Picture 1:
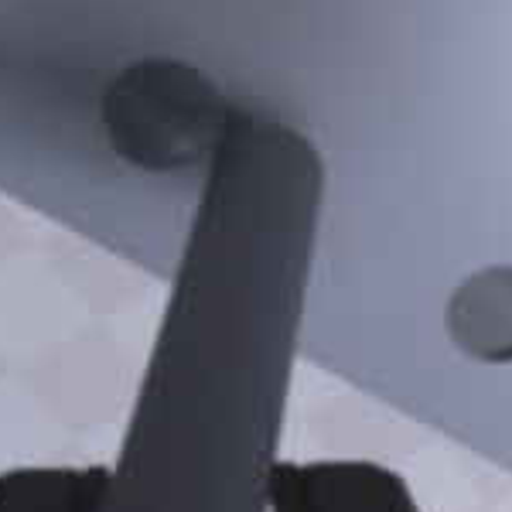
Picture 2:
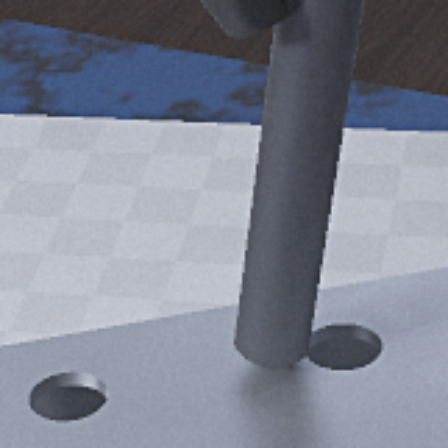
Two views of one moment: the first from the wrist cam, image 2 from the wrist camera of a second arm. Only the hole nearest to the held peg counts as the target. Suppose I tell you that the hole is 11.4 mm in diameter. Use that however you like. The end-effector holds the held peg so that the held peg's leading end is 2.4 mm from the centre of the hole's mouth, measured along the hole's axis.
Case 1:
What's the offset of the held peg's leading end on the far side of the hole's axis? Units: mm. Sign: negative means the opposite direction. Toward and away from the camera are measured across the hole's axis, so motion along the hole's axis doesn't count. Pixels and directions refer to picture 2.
-4.1
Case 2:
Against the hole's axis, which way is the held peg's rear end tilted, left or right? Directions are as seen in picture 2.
Right
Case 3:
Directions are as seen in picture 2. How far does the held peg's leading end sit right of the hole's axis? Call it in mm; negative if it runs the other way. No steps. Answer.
-10.4
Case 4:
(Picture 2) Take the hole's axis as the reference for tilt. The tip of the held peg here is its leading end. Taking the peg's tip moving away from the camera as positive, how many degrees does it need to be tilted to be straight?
4°
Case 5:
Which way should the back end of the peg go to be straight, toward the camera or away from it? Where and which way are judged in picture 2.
Toward the camera, by 4°.
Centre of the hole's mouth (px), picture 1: (161,115)
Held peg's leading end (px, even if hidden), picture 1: (268,173)
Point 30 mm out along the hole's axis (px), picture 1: (160,274)
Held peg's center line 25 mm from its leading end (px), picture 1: (239,292)
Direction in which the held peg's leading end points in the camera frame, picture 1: [0.15, -0.50, 0.85]
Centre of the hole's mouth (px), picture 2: (342,346)
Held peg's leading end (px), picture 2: (270,351)
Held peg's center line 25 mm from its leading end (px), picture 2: (292,195)
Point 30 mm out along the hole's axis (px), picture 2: (343,164)
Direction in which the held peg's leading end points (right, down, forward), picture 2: [-0.07, 0.78, 0.62]
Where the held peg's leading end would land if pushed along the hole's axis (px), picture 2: (270,365)
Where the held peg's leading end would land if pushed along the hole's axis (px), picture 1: (267,162)
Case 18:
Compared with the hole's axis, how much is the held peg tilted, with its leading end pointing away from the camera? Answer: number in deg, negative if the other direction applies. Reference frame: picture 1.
+4
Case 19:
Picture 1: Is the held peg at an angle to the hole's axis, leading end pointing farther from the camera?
Yes
